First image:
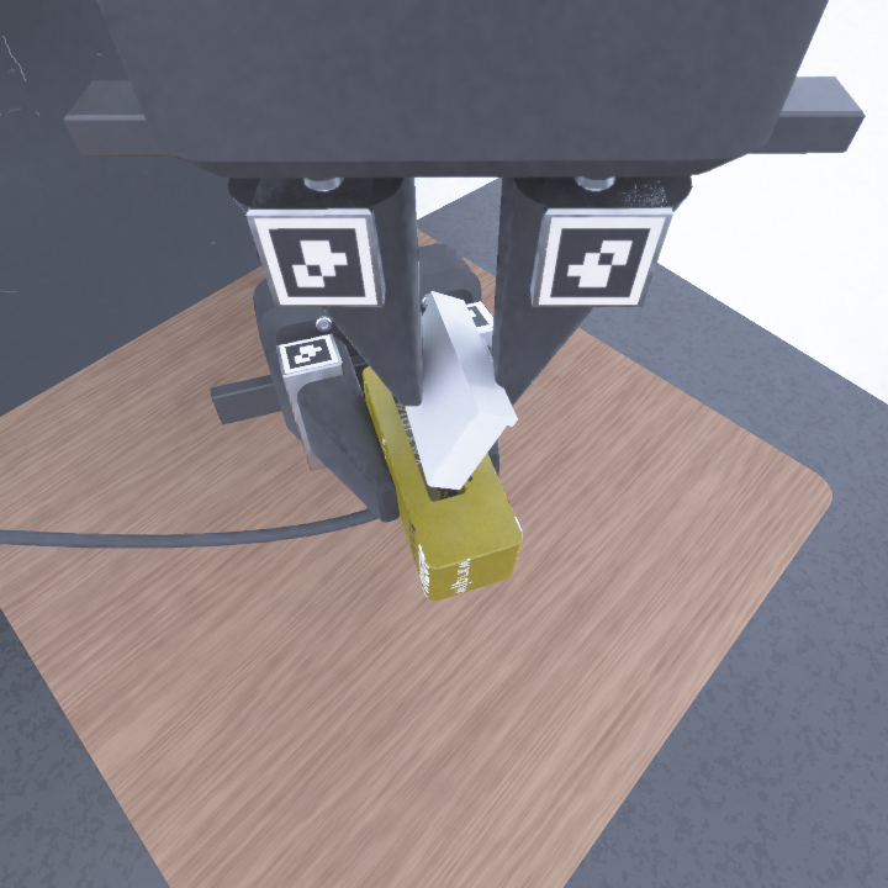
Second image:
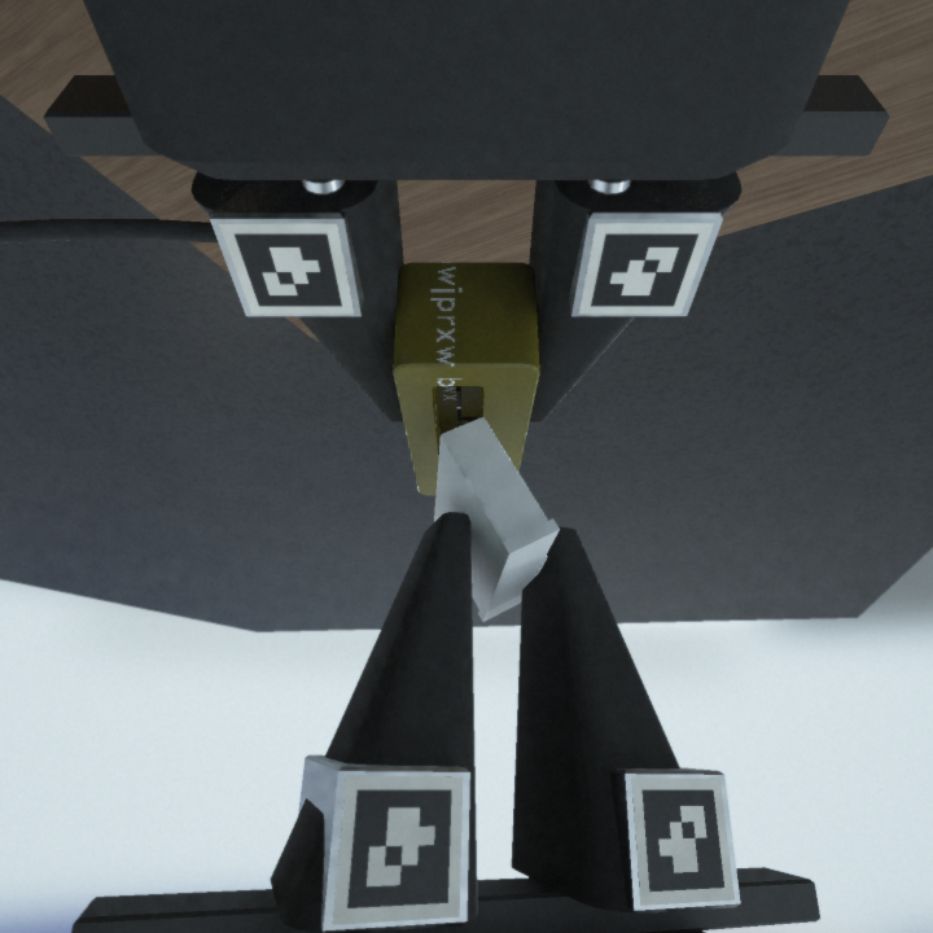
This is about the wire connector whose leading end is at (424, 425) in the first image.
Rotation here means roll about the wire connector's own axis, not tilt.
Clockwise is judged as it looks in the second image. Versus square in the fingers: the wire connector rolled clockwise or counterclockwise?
counterclockwise

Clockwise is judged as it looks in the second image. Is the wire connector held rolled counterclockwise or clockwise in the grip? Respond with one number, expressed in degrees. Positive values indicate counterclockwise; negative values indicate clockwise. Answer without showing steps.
16.9

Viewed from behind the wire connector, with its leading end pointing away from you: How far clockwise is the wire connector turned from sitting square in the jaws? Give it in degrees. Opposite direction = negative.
-16.9
